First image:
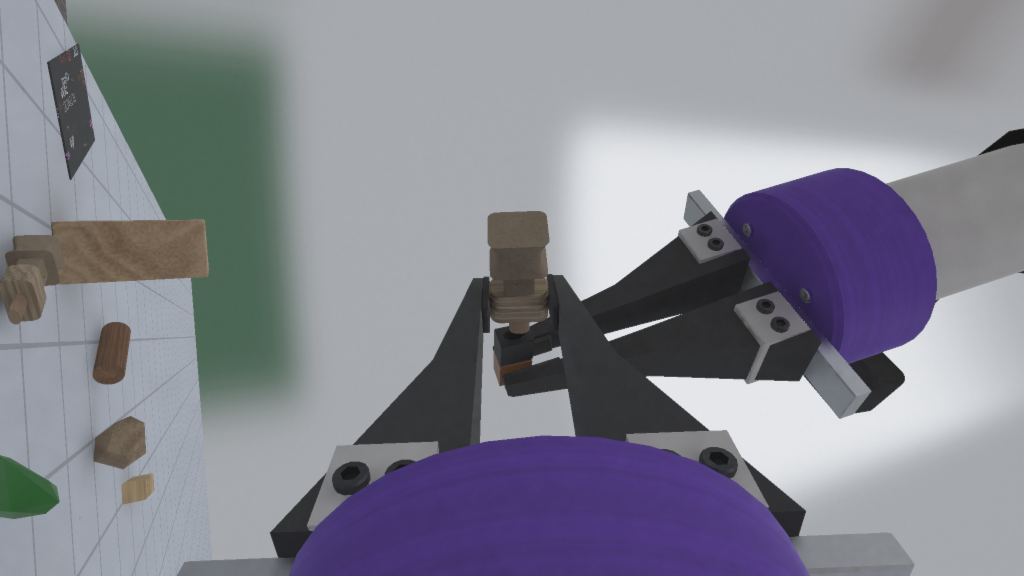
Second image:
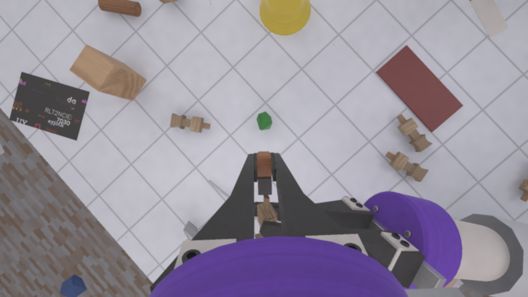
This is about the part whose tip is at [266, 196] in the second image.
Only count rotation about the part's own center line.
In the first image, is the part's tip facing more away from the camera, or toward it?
away
